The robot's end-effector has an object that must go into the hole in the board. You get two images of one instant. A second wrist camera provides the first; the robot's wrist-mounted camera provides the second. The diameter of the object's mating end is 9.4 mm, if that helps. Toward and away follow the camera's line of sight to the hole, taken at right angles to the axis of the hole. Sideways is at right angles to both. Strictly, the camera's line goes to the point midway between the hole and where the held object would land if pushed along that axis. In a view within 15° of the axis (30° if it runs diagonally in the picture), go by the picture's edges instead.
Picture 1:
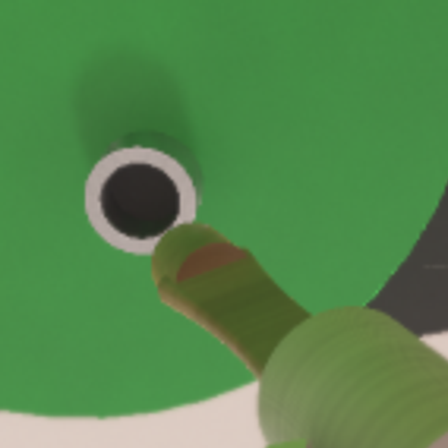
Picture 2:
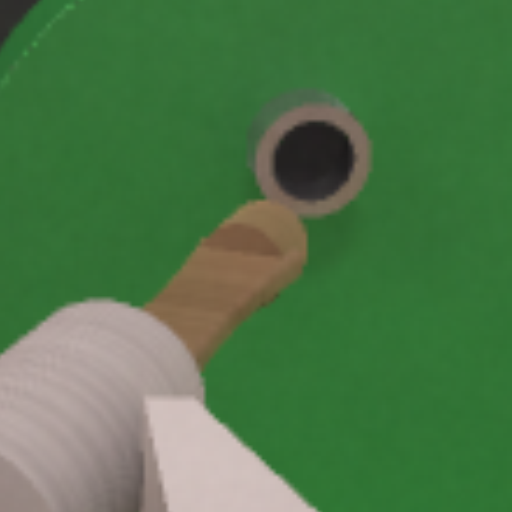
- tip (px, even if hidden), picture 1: [188, 260]
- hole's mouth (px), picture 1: [140, 201]
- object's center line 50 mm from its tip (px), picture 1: [372, 420]
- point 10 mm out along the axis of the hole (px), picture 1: [126, 228]
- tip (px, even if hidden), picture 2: [267, 241]
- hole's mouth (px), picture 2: [313, 161]
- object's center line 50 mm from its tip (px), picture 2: [78, 426]
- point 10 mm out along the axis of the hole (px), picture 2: [330, 187]
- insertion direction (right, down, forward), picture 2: [-0.01, -0.21, 0.98]
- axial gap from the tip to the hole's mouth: 26.0 mm
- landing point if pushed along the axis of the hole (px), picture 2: [230, 165]
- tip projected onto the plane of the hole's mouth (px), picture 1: [217, 184]
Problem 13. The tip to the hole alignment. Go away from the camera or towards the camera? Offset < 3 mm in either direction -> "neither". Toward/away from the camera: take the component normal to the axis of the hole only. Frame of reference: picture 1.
away
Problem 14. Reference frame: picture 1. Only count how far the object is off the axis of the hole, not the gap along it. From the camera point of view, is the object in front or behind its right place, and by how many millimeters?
In front, 6.3 mm
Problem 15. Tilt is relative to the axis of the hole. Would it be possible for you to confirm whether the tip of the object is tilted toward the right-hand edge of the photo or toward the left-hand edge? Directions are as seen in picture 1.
It is tilted toward the left-hand edge.
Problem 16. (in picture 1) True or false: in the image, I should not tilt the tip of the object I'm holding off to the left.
True
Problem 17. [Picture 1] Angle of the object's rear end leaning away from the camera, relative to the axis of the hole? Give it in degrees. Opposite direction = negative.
-15
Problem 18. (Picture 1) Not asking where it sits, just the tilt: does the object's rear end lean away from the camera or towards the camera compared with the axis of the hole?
towards
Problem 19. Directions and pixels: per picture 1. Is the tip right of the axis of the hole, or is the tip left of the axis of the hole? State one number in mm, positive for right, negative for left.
8.3
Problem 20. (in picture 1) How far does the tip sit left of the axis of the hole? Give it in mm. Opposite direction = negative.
-8.3
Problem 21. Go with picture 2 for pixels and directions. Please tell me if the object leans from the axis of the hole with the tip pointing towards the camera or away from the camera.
away
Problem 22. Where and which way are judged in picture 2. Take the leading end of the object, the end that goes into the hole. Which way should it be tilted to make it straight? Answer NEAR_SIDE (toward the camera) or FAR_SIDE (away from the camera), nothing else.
NEAR_SIDE
